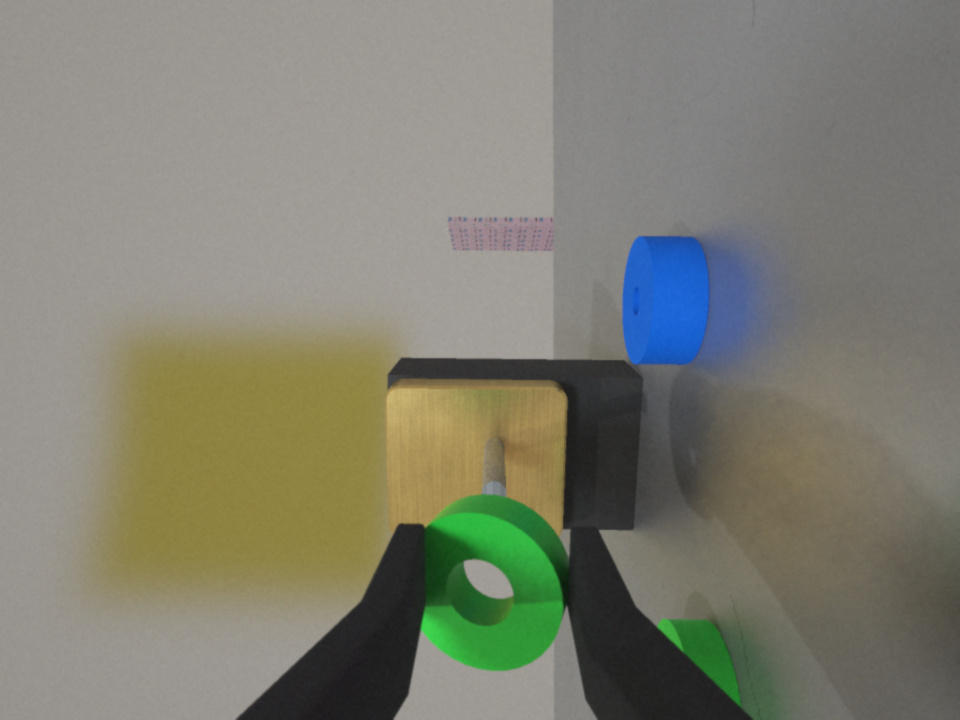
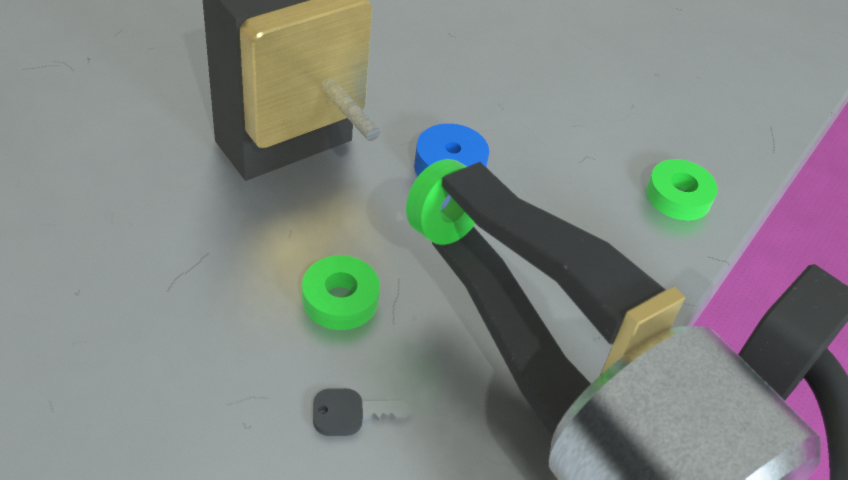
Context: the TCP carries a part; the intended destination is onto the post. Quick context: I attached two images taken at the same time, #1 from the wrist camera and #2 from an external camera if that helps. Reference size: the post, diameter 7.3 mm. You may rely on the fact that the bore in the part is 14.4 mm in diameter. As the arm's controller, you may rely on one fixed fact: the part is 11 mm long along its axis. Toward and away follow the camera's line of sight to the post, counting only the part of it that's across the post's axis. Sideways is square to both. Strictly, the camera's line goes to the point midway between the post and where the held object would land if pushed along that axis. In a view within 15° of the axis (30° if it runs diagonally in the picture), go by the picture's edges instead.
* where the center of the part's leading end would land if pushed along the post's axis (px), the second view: (379, 132)
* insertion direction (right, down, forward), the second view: [-0.57, -0.65, 0.50]
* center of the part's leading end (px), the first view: (494, 567)
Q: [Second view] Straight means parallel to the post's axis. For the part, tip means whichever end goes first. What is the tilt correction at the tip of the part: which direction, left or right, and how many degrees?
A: Right, 11.3°
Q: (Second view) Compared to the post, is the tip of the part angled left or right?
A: Left.
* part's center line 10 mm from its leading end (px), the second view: (453, 206)
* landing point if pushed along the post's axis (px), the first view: (494, 483)
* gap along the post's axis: 45.7 mm
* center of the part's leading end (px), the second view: (438, 197)
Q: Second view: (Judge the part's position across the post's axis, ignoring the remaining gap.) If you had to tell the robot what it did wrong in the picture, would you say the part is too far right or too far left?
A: I'd say it's too far right.
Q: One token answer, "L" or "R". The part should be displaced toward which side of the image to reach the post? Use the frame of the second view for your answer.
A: L
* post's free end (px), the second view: (373, 134)
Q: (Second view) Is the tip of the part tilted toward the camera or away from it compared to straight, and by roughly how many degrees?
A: Away from the camera, 12.7°
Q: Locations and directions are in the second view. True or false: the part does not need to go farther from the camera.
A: True
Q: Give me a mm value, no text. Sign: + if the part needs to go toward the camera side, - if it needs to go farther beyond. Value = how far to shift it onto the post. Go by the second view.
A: 1.8
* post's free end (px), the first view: (494, 493)
